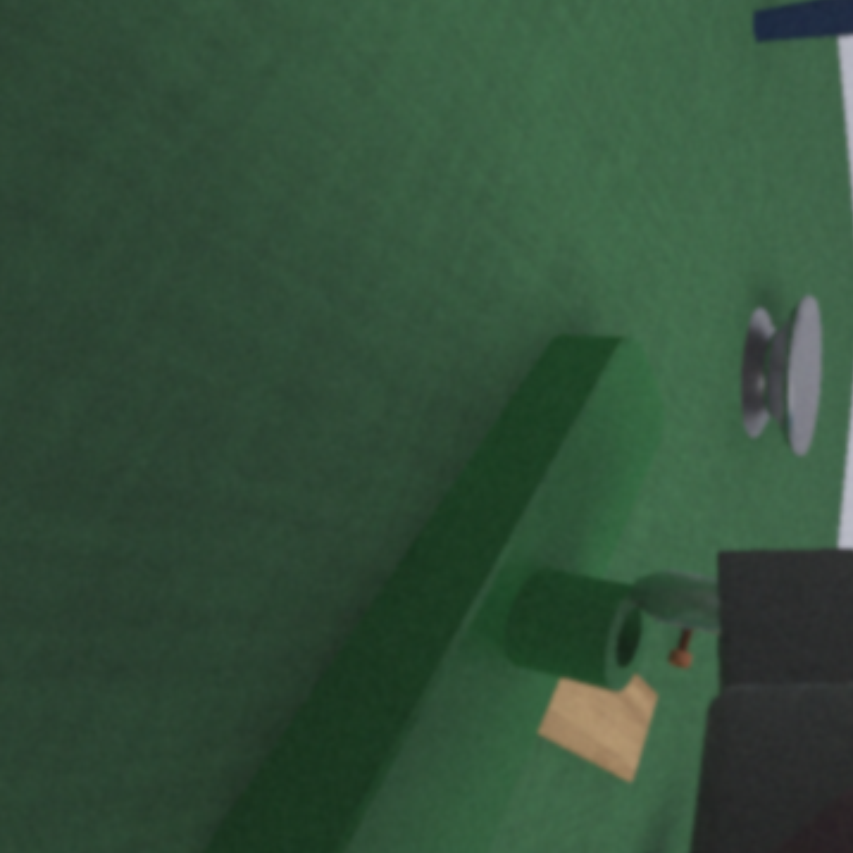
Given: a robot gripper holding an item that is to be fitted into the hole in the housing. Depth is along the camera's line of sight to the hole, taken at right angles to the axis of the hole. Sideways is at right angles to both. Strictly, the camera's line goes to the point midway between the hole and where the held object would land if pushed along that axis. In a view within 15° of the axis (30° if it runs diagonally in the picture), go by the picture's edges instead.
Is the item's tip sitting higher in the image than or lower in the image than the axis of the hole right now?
higher
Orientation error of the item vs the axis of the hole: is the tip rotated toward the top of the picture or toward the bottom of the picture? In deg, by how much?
0 degrees
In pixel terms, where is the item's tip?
(637, 590)
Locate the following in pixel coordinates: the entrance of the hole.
(629, 637)
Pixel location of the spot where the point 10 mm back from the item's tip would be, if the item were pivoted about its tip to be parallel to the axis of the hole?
(698, 602)
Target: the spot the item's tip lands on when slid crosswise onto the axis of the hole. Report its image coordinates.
(630, 637)
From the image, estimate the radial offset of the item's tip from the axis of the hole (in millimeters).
6.8
